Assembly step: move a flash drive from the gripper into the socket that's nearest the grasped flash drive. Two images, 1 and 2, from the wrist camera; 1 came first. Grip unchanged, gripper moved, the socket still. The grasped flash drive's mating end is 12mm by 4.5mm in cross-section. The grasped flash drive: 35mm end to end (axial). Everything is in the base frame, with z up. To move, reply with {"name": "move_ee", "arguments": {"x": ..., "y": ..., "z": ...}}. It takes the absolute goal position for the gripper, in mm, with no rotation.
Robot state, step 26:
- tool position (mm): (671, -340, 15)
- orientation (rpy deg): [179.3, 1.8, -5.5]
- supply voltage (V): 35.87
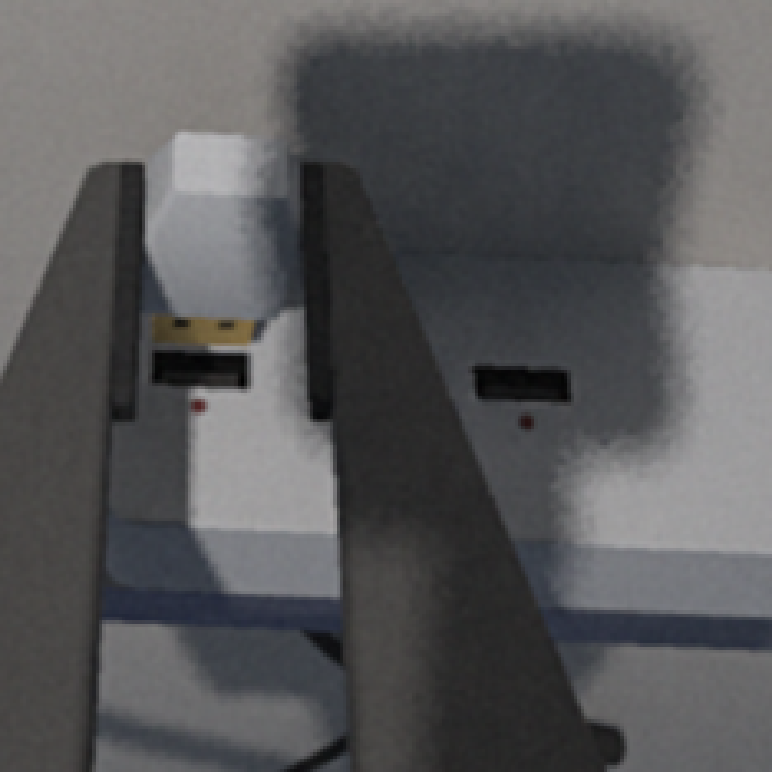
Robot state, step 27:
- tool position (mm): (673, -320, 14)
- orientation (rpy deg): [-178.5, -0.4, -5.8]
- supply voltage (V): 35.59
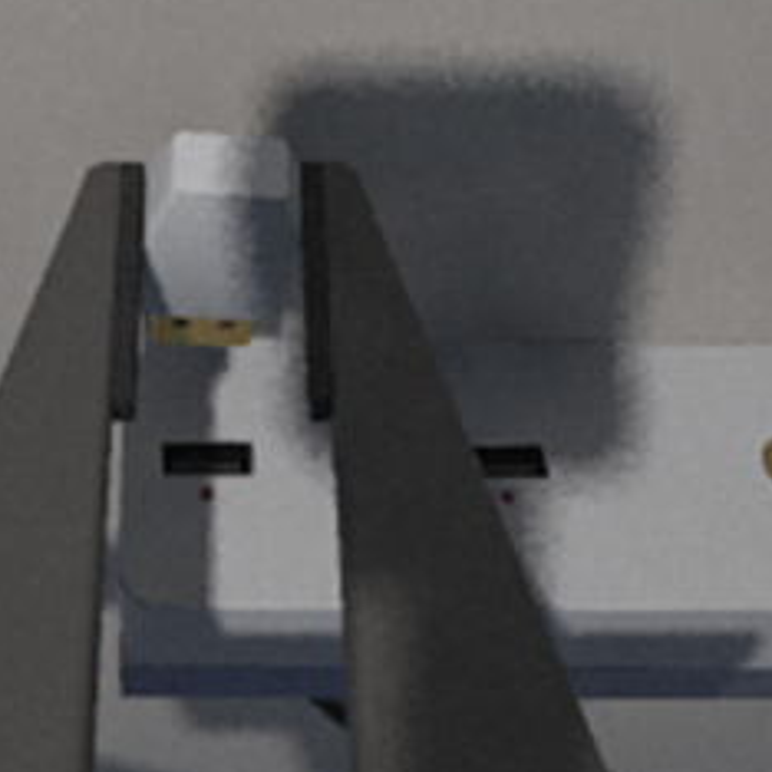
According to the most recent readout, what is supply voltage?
35.59 V
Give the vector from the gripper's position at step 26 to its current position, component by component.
(2, 20, -1)
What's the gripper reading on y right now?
-320
